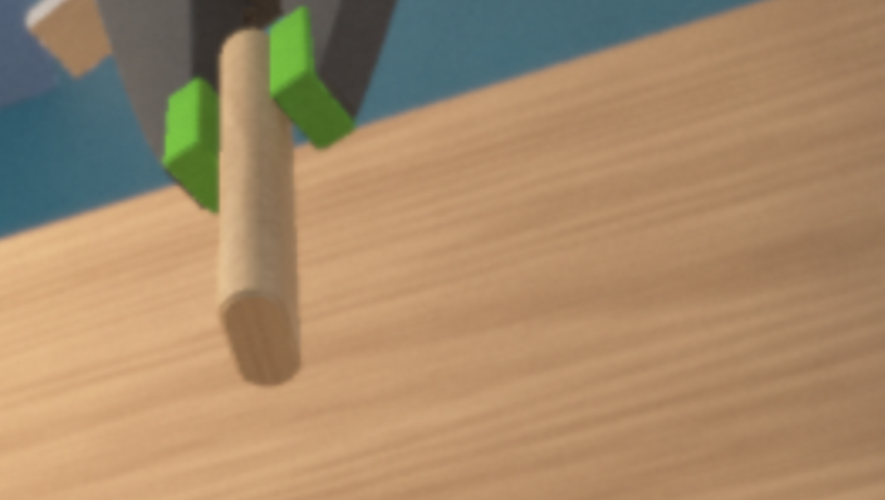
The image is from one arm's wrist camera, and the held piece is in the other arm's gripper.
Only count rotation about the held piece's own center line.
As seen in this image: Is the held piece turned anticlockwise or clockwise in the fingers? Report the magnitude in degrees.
Clockwise, 23°

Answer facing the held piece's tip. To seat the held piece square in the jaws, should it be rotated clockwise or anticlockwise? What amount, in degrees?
Anticlockwise, 23°

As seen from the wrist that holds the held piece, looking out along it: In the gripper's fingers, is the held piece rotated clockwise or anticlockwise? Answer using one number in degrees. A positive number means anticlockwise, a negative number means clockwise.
23
